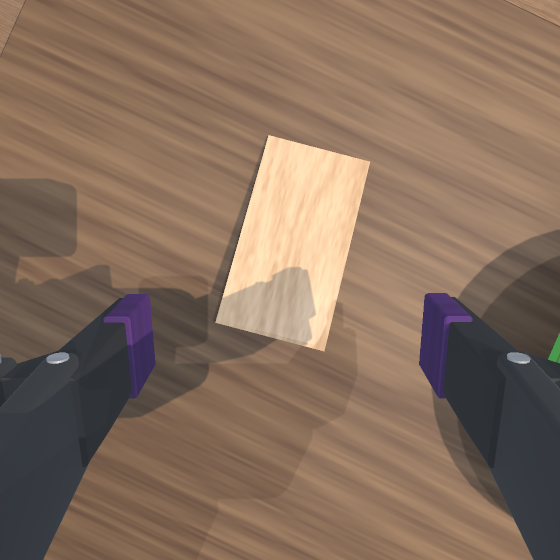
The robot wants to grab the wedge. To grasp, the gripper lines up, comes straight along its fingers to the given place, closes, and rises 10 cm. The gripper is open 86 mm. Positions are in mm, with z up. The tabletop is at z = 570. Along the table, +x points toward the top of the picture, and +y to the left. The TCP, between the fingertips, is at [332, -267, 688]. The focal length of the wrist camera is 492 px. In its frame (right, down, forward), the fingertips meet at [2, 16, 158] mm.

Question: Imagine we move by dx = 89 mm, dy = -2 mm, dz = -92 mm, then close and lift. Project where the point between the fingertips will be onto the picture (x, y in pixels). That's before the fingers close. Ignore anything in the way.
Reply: [290, 130]

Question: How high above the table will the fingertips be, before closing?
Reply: 27 mm

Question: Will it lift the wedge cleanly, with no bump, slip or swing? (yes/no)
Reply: no

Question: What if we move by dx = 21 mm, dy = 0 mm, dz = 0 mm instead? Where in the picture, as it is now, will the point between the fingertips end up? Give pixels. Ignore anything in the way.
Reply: [286, 265]

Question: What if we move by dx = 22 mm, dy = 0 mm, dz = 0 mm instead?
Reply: [286, 261]

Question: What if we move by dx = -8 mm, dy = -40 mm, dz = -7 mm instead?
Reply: [406, 352]

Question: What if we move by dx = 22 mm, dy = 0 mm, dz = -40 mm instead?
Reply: [286, 262]
